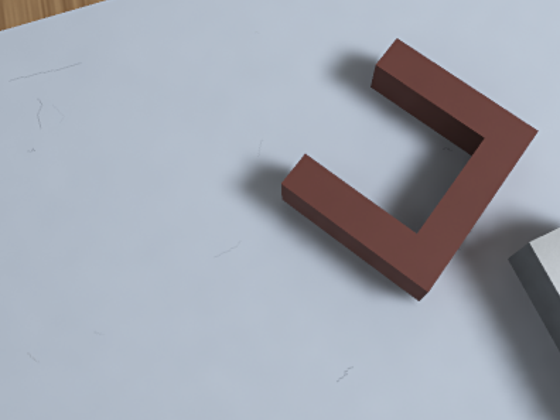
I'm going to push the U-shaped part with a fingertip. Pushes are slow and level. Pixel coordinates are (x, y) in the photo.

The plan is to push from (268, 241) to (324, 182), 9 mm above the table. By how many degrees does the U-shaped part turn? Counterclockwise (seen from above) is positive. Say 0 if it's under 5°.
-6
